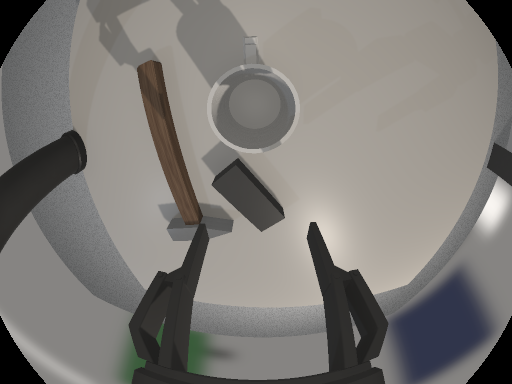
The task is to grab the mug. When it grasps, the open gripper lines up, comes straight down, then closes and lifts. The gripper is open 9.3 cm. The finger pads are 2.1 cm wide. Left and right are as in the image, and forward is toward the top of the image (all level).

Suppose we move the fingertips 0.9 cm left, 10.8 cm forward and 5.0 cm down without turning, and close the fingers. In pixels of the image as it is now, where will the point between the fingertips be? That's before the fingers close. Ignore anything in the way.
[248, 100]

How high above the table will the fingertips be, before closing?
6.3 cm

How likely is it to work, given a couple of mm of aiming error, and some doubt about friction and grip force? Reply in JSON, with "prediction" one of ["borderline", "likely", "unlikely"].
{"prediction": "likely"}

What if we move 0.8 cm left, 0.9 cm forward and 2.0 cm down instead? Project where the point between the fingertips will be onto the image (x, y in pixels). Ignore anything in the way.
[249, 211]

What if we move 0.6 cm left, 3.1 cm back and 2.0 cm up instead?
[251, 270]
